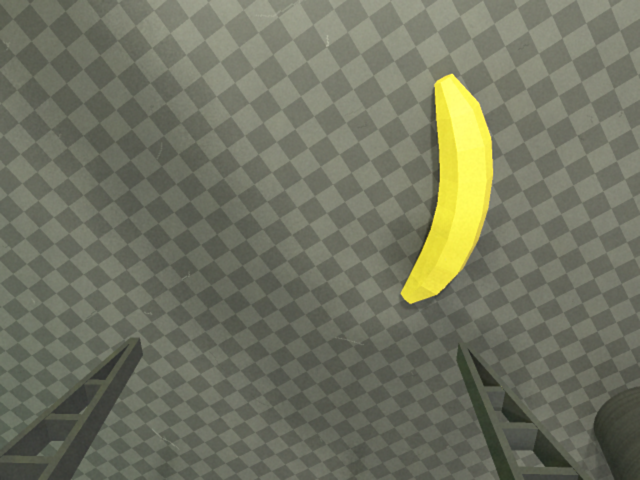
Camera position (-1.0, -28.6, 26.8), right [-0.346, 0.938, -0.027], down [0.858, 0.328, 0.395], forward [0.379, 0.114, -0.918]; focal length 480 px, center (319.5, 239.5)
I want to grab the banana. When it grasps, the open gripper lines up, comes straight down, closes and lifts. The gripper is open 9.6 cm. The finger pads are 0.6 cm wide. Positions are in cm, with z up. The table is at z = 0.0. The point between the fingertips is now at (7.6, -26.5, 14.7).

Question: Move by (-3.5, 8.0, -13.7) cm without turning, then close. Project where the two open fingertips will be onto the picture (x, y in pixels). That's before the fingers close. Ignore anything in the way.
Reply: (384, 194) and (558, 195)

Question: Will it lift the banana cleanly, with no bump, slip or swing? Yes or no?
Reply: Yes
